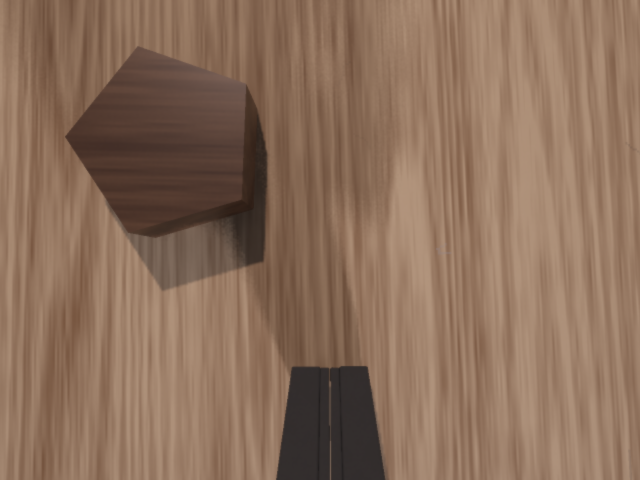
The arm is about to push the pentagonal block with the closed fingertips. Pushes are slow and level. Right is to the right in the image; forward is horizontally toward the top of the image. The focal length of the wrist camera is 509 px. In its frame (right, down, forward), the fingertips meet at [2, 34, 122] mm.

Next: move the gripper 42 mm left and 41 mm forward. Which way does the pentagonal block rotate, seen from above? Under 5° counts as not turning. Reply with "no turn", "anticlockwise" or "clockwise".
clockwise

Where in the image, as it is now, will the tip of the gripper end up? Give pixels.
[160, 213]

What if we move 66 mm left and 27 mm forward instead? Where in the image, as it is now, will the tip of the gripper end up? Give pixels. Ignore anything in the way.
[60, 268]
